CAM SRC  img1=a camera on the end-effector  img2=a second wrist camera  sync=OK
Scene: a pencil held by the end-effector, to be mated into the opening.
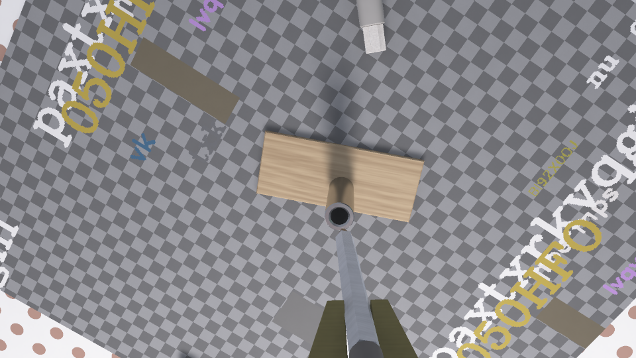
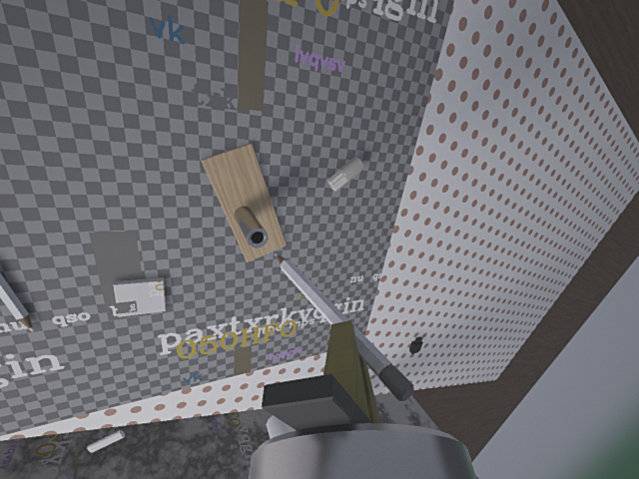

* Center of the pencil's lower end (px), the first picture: [342, 228]
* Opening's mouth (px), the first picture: [339, 216]
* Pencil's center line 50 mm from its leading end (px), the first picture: [349, 266]
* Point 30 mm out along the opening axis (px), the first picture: [337, 239]
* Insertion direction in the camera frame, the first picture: [0.08, -0.28, 0.96]
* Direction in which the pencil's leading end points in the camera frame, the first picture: [0.01, -0.18, 0.98]
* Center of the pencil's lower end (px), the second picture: [275, 253]
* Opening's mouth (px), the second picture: [257, 238]
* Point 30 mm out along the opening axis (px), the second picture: [269, 256]
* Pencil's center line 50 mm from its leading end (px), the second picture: [312, 293]
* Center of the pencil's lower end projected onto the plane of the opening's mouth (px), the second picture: [264, 237]
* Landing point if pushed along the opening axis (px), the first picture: [343, 209]
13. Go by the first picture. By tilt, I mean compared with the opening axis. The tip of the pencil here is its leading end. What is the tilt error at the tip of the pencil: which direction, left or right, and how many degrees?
Left, 3.7°
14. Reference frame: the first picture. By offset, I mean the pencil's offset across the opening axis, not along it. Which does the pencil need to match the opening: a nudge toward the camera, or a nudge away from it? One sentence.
It needs a nudge away from the camera.
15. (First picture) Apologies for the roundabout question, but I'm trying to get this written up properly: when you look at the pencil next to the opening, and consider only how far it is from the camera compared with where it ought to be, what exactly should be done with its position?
Move it farther from the camera
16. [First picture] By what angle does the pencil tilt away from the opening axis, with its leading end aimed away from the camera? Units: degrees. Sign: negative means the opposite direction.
+6.0
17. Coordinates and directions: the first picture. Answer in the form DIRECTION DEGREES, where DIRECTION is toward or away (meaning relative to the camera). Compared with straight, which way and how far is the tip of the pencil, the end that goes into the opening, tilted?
away 6.0
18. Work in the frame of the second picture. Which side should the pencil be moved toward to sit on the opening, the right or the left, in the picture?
left
